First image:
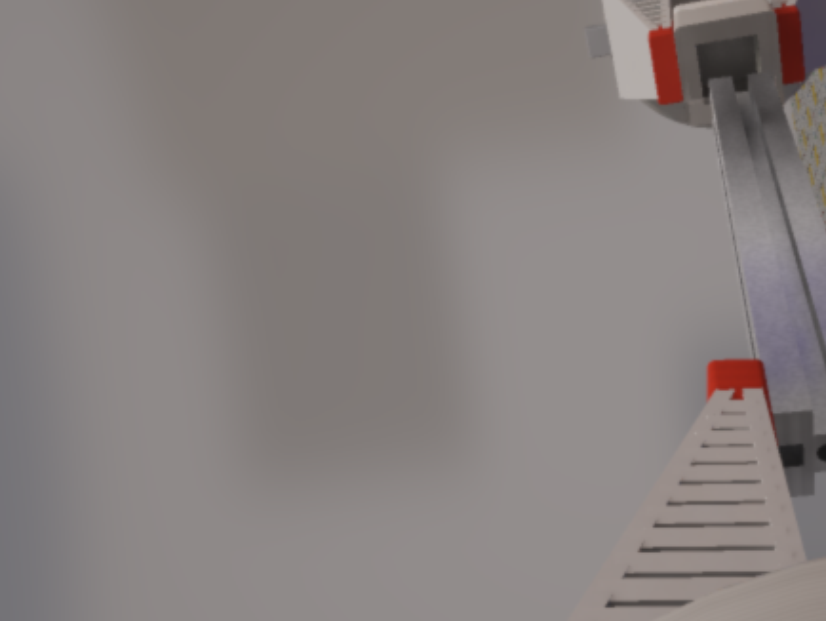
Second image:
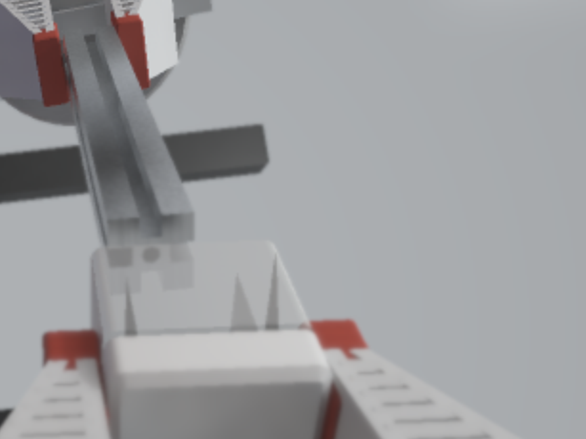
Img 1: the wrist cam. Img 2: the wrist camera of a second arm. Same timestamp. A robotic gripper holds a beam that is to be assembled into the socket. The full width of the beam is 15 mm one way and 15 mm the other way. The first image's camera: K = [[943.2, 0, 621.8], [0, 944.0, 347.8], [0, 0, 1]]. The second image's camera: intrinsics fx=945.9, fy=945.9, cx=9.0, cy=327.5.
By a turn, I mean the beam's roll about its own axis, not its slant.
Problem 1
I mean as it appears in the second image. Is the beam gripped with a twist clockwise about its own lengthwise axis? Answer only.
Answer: yes
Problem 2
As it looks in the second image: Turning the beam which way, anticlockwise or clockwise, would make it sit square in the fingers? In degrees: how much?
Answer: anticlockwise, 5°
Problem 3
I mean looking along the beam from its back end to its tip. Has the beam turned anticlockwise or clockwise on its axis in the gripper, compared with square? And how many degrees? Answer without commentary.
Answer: anticlockwise, 5°
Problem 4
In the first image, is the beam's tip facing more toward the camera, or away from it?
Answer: away
